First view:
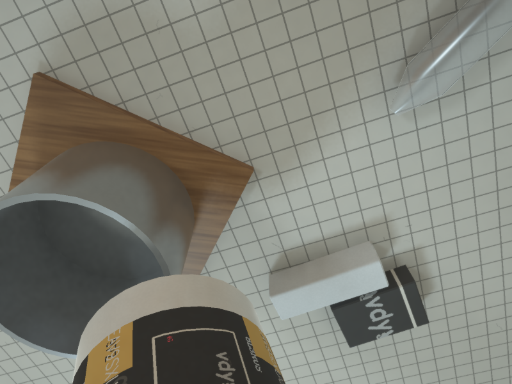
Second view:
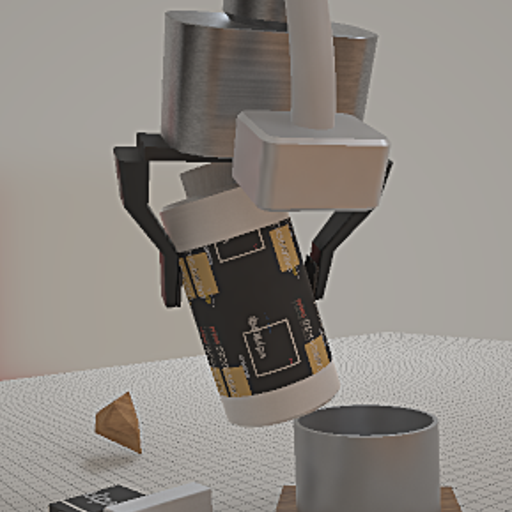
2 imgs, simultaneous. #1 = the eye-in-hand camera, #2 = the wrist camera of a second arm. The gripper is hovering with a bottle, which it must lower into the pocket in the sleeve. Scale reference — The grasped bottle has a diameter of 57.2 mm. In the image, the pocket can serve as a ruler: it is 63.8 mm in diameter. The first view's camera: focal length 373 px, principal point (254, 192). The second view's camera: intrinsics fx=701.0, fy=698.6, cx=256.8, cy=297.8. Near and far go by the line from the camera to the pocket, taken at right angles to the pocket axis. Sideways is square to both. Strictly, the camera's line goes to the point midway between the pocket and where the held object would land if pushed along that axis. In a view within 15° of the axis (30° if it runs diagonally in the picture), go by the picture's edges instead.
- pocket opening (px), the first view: (69, 286)
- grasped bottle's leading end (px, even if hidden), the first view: (174, 342)
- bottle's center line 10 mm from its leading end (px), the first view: (176, 367)
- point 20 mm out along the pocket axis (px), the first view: (37, 334)
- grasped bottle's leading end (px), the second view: (284, 403)
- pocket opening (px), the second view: (364, 419)
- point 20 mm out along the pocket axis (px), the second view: (363, 377)
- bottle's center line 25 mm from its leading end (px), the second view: (269, 355)
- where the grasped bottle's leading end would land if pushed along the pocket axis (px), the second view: (285, 419)
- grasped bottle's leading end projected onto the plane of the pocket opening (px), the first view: (178, 325)

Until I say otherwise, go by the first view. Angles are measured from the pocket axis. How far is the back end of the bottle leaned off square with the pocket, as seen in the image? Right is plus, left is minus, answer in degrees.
14°

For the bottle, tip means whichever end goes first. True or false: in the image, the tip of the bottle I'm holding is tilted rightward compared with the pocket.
False

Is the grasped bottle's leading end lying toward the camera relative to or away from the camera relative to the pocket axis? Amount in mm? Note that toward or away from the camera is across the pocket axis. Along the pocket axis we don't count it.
away, 0.3 mm

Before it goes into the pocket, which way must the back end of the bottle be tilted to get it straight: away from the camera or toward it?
The back end must be tilted 8° away from the camera.

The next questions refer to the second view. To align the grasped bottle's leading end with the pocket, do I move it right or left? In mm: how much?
right, 38.0 mm

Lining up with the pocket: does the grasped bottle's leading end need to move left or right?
right
